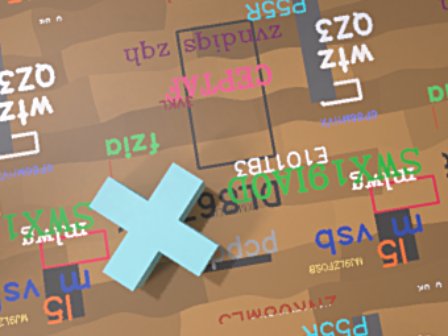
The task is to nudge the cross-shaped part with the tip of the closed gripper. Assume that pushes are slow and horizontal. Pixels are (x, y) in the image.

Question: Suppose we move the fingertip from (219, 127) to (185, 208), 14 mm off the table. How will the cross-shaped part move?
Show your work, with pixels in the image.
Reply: In the image, it goes mostly down.
The center of mass is at (157, 226).
The push's line passes right of the center of mass.
Pushing down, right of the center of mass, turns it clockwise.
Answer: It slides, and turns clockwise by about 10° (seen from above).
